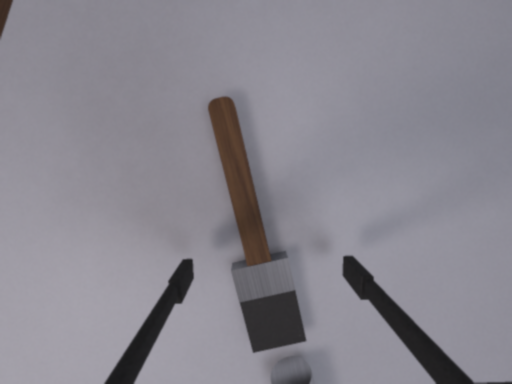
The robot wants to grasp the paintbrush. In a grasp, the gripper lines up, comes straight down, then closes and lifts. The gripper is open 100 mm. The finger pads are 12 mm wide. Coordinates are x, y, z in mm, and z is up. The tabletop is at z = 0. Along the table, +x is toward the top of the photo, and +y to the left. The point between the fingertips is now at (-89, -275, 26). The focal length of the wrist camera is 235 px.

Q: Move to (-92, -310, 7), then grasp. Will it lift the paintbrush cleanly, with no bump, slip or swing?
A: No

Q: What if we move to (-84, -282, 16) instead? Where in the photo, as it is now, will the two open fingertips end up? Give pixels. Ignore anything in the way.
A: (206, 256) and (346, 253)
